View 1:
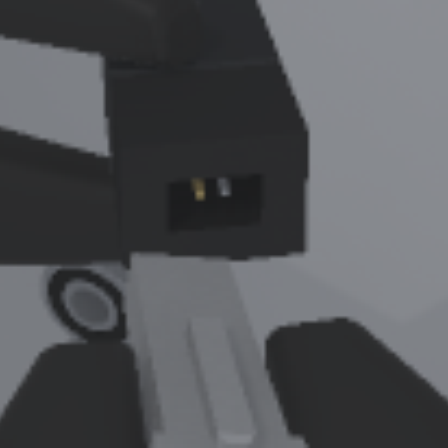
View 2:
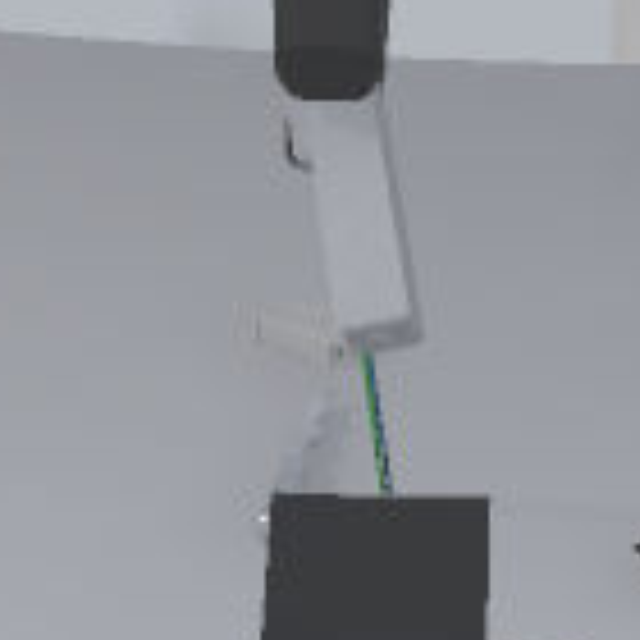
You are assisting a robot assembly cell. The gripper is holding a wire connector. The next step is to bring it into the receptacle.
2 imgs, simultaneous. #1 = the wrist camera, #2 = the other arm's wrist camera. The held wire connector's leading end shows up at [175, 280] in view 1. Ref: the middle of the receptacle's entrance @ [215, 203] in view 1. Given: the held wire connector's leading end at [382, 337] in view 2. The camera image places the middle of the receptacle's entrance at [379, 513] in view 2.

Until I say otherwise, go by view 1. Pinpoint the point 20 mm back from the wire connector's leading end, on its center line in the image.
[209, 417]

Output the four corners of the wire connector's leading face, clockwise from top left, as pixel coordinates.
[131, 251], [227, 257], [218, 309], [123, 303]

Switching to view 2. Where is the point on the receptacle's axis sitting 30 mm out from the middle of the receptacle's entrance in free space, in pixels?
[393, 86]

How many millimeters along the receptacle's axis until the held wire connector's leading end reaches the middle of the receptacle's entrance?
10.6 mm

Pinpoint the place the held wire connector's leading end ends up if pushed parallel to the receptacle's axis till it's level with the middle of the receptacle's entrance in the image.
[375, 503]

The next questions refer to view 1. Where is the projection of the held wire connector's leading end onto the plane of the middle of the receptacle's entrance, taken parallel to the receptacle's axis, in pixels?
[162, 205]

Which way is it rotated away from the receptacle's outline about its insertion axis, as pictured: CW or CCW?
CW

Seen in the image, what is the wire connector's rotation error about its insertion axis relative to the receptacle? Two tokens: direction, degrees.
clockwise 10

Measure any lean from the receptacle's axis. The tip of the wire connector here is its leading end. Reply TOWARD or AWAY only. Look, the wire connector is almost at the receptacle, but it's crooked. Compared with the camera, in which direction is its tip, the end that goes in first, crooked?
AWAY

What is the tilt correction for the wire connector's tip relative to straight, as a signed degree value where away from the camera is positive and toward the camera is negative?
-10°

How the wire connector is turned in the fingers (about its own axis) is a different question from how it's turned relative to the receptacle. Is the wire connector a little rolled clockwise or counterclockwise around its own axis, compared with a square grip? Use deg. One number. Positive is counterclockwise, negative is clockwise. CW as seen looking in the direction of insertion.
-10

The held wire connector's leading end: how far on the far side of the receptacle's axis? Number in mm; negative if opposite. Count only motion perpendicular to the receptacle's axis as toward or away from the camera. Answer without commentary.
-0.9

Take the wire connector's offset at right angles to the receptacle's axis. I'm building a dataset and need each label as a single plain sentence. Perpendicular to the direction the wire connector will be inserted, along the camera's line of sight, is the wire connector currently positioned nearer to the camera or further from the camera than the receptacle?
It is positioned nearer to the camera.
